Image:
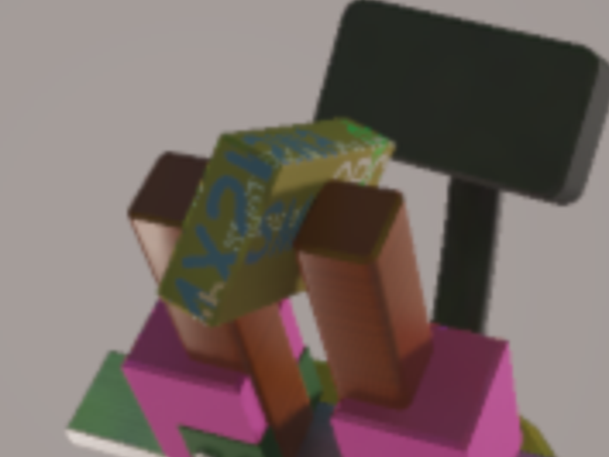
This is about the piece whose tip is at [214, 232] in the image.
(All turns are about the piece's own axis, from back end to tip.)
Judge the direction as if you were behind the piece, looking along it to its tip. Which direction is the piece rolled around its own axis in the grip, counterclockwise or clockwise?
Counterclockwise
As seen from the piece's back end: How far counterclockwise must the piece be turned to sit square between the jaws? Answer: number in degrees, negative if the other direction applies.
-17
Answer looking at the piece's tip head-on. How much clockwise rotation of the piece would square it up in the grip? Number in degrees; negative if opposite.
-17
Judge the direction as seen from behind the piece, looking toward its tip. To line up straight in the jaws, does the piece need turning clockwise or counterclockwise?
Clockwise
